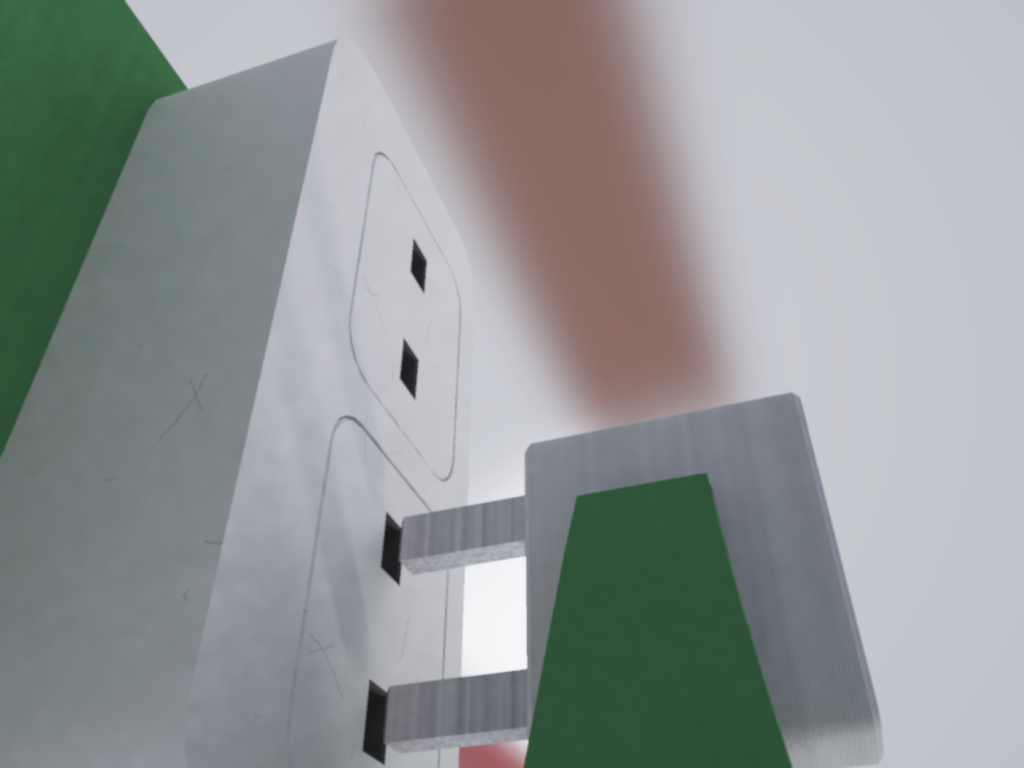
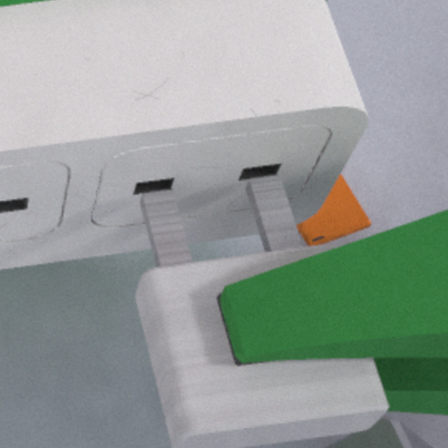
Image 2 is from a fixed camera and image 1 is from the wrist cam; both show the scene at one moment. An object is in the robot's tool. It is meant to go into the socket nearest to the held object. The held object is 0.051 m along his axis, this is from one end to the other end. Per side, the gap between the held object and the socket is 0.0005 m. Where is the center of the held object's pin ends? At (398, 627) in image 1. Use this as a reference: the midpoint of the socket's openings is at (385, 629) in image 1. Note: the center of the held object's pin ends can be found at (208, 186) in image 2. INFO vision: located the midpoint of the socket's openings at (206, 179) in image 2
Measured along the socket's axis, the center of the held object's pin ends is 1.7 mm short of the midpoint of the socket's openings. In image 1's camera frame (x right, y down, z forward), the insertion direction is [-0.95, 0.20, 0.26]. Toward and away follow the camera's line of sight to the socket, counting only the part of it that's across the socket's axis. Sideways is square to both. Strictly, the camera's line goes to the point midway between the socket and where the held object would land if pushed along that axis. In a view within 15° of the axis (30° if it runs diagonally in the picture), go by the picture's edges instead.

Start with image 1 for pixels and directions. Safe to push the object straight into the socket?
Yes. It's lined up and straight, so slide it straight in.

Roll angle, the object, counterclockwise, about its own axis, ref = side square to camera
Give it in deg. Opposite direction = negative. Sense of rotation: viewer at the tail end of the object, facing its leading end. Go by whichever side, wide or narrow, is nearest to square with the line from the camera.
-26
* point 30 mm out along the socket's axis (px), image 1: (627, 594)
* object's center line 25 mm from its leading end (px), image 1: (598, 598)
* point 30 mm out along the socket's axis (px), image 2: (246, 316)
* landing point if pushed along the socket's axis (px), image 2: (206, 179)
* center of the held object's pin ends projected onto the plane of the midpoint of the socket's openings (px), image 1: (385, 629)

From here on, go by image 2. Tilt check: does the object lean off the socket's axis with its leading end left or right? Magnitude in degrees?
0 deg
